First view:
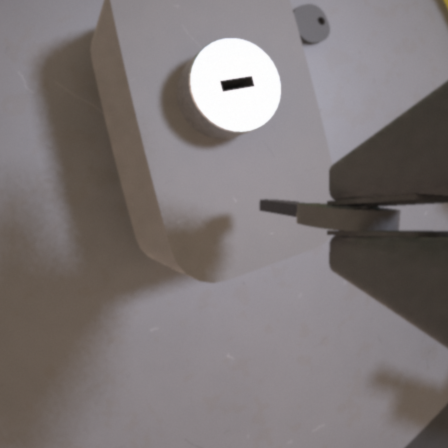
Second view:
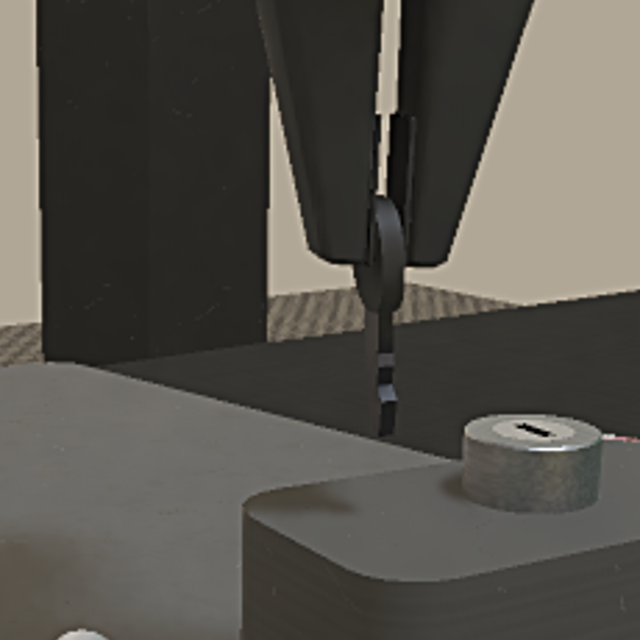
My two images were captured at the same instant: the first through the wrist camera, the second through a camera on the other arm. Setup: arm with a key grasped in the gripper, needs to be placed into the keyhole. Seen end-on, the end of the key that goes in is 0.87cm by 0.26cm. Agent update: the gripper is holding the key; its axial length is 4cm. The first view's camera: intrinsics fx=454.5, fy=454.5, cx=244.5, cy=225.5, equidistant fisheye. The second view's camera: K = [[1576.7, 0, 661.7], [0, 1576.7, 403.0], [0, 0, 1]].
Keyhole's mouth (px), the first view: (237, 83)
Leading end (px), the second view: (383, 433)
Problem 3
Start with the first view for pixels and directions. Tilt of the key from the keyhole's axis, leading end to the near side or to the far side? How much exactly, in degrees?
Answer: 0°
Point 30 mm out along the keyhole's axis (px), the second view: (542, 264)
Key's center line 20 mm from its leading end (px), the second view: (379, 316)
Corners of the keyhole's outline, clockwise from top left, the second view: (511, 425), (525, 423), (557, 435), (542, 437)
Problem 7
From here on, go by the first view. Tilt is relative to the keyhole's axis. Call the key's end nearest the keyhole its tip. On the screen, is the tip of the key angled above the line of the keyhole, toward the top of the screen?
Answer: Yes
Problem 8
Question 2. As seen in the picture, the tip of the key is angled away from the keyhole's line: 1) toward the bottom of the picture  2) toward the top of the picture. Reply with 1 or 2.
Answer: 2
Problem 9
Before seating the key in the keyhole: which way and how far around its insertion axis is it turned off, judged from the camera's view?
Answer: clockwise 16°
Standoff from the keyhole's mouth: 2.8 mm
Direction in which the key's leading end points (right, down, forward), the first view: [-0.44, -0.11, 0.89]
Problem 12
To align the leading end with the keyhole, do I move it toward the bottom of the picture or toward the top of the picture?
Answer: Up
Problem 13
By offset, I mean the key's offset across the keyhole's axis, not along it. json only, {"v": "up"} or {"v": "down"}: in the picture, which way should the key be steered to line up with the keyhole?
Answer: {"v": "up"}
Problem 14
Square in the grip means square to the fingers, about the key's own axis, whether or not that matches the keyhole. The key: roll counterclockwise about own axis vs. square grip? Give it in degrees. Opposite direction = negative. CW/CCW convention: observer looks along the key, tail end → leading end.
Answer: 0
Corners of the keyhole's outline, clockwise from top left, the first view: (219, 80), (252, 75), (255, 86), (222, 92)
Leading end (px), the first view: (269, 204)
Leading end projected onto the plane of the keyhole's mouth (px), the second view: (383, 450)
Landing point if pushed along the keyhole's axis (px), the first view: (264, 204)
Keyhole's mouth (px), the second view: (533, 430)
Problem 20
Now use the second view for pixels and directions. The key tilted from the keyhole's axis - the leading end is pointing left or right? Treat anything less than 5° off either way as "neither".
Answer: neither
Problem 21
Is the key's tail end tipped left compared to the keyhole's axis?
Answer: Yes
